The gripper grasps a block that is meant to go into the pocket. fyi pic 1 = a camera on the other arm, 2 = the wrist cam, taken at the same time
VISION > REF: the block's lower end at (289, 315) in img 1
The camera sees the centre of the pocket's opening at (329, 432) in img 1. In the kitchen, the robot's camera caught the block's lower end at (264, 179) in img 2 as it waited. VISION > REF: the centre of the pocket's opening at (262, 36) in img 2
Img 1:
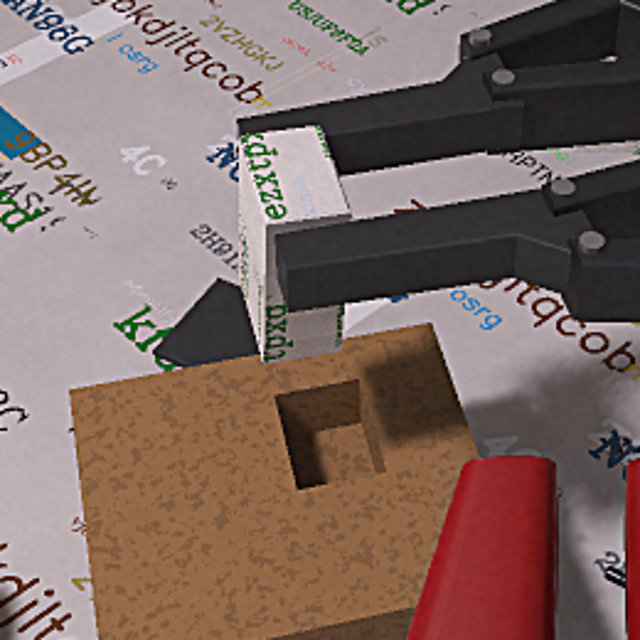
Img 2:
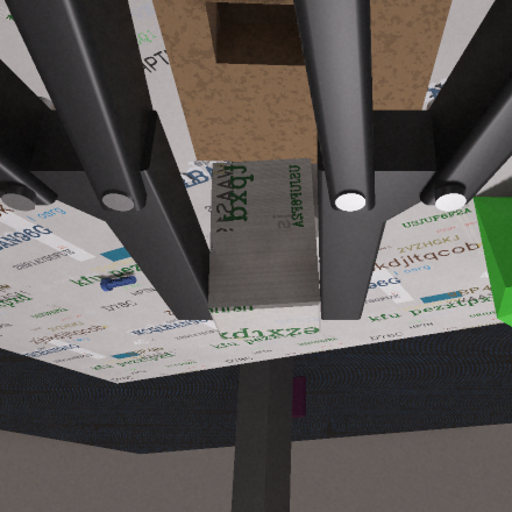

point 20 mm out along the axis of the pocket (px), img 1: (325, 374)
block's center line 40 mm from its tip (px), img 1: (294, 174)
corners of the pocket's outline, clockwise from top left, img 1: (274, 395), (359, 378), (386, 472), (297, 490)
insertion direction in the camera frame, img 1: [-0.01, 0.71, 0.70]
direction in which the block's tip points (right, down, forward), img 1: [-0.10, 0.68, 0.73]
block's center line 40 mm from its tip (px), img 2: (268, 319)
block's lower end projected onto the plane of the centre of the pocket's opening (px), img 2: (270, 56)
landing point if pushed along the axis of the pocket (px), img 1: (301, 444)

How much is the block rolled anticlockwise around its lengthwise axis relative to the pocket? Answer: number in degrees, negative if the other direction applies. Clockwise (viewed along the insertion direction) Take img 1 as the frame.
2

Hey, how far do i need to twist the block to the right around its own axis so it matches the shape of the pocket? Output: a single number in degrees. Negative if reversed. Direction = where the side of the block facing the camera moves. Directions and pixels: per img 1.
-2

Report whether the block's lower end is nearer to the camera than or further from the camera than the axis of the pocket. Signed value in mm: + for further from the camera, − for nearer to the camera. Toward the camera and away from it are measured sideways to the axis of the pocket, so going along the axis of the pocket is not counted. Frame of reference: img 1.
-2.7

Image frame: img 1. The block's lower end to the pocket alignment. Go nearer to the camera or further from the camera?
further

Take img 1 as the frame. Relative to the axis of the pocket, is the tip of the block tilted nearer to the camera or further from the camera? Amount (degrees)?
further, 3°

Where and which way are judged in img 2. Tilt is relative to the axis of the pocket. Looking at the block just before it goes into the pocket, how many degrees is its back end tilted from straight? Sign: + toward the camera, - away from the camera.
+5°

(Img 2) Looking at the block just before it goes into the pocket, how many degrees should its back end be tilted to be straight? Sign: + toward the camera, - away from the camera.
-5°

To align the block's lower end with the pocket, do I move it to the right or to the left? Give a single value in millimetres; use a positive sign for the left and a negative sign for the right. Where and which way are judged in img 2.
2.5

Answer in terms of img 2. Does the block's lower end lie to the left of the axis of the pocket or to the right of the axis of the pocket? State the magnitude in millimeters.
right, 2.5 mm
